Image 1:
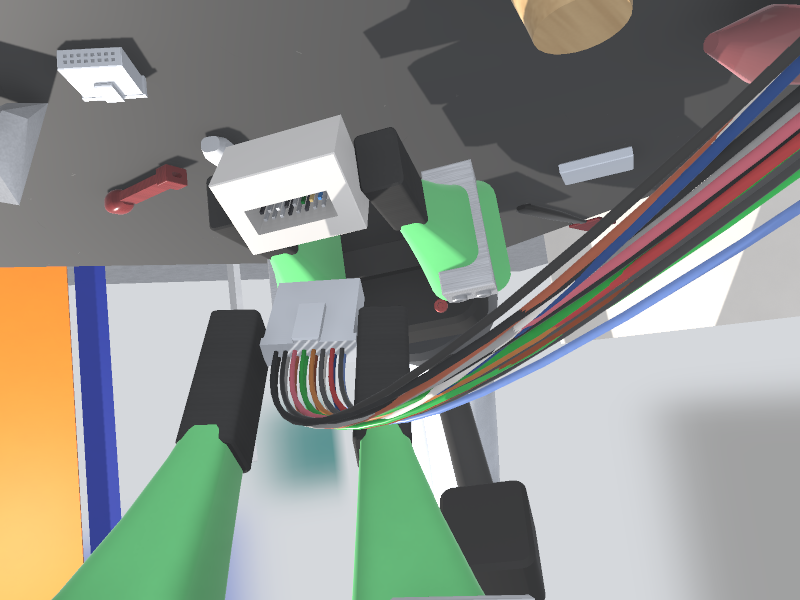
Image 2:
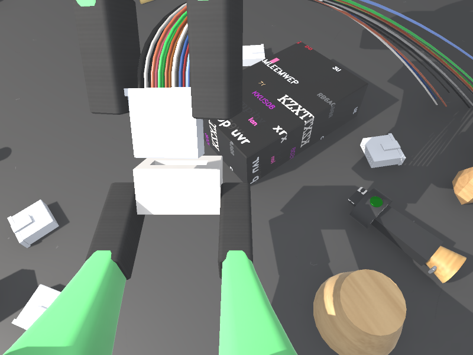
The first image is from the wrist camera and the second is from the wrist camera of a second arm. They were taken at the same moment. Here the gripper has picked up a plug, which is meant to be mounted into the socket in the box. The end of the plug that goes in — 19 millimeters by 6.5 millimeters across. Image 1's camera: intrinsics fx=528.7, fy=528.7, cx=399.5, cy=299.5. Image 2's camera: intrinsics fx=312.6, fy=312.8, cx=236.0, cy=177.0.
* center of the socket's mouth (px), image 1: (291, 213)
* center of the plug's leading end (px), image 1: (322, 289)
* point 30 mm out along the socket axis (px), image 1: (266, 314)
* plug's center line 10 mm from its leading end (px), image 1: (316, 321)
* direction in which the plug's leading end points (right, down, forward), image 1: [0.03, -0.71, 0.71]
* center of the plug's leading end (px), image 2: (170, 156)
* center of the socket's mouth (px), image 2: (179, 162)
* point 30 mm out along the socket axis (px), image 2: (175, 72)
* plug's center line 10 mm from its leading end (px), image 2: (167, 121)
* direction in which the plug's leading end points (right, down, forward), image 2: [0.02, 0.96, 0.27]
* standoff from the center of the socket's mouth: 6.4 mm
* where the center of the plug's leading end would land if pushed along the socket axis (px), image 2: (171, 177)
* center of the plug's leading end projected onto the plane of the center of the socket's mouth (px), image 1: (325, 271)
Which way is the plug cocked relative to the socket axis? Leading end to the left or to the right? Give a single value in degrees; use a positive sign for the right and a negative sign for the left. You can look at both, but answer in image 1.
+2
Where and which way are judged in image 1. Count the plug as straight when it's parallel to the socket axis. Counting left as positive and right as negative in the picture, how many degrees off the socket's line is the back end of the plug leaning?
2°
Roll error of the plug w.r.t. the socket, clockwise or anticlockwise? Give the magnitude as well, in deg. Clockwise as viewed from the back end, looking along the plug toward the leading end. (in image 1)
10° clockwise
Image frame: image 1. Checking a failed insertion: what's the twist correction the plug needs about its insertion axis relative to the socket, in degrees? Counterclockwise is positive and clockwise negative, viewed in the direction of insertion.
10°
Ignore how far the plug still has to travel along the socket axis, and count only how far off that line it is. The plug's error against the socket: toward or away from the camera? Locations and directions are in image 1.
Away
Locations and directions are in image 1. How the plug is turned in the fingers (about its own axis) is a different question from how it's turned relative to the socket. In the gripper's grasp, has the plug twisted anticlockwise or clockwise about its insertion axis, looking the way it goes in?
Anticlockwise
